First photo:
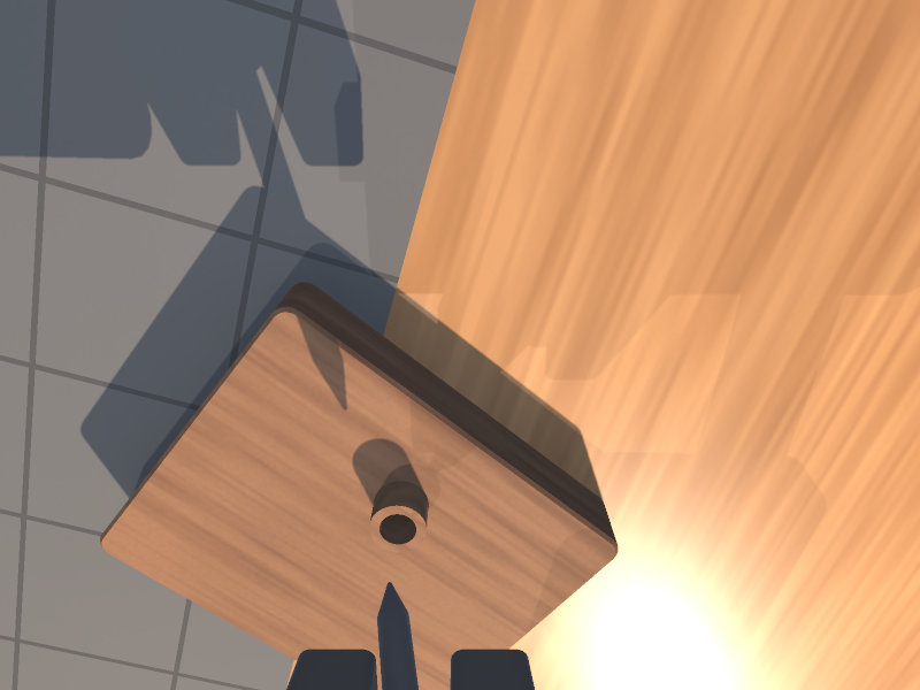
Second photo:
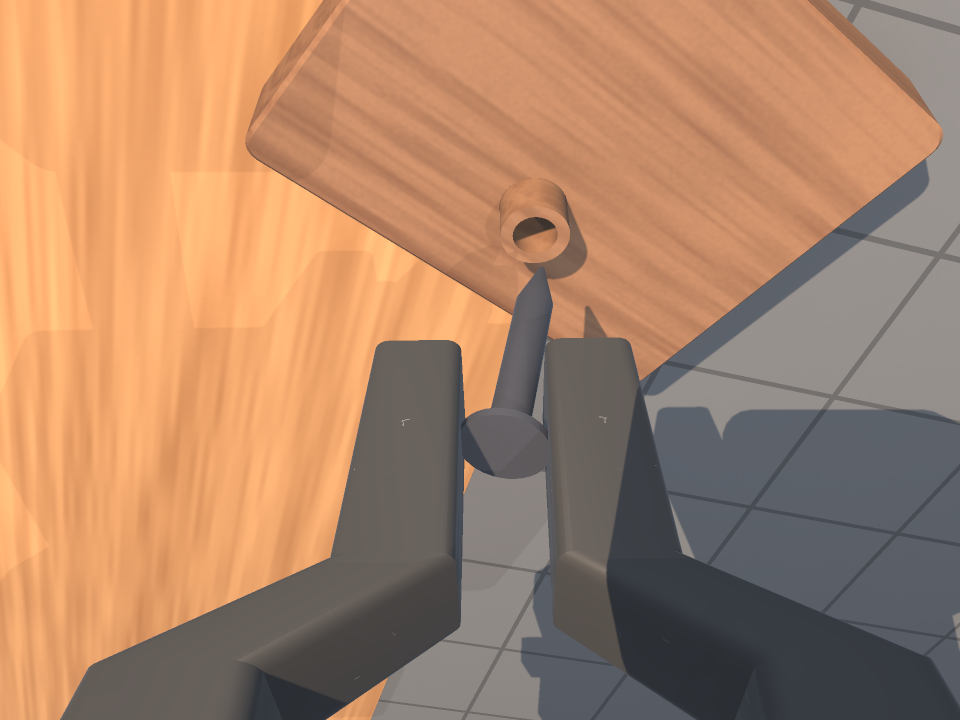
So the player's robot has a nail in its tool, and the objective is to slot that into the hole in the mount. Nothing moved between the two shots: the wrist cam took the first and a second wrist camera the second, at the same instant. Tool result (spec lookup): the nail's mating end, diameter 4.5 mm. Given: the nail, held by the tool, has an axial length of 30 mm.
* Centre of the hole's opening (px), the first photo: (397, 529)
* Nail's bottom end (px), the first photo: (389, 583)
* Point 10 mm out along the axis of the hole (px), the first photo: (391, 573)
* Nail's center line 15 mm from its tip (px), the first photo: (398, 666)
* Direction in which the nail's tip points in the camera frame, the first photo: [-0.17, -0.38, 0.91]
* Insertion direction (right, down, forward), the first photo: [0.00, -0.39, 0.92]
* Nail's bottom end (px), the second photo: (541, 268)
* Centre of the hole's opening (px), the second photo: (535, 235)
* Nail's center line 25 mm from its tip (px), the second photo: (510, 414)
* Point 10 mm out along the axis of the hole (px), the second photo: (538, 283)
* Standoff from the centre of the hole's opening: 9.8 mm
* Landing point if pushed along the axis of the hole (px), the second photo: (538, 222)
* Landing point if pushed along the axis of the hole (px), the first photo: (395, 540)
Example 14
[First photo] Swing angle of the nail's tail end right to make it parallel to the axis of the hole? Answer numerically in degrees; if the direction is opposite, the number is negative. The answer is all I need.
-10
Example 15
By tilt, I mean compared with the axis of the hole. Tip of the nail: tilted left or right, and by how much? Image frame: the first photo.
Left by 10°
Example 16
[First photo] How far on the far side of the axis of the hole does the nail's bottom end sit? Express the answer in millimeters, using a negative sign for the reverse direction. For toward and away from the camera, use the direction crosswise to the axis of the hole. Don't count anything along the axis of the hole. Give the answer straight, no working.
2.2
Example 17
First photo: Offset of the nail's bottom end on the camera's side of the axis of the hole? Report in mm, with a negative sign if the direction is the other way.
-2.2
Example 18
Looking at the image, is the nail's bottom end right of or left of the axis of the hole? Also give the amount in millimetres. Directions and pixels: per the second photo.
Right, 0.6 mm
